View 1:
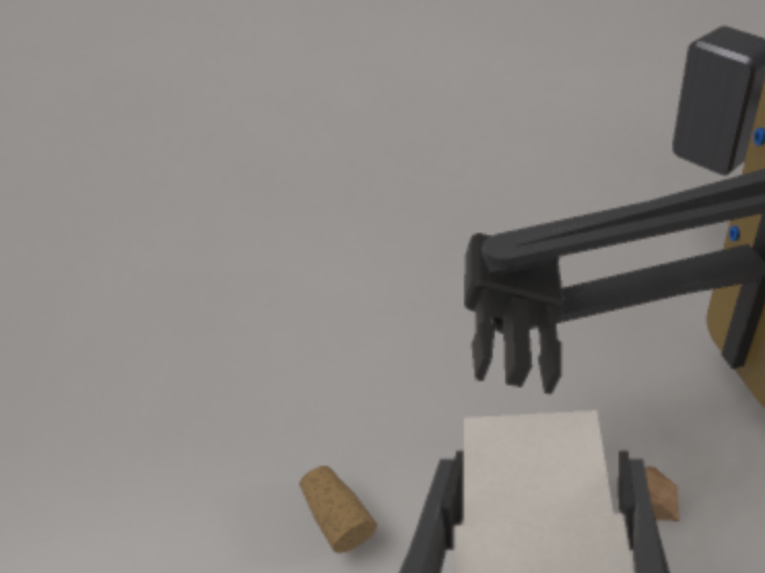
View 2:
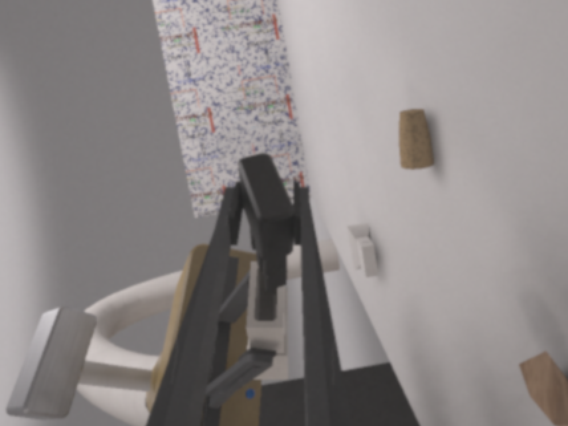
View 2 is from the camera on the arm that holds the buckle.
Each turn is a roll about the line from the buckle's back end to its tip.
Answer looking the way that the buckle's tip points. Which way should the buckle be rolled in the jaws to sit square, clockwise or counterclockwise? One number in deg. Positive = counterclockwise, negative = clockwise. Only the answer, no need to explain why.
-20

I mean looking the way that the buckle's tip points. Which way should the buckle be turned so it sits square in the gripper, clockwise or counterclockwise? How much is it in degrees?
20 deg clockwise

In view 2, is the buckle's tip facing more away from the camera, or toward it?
away
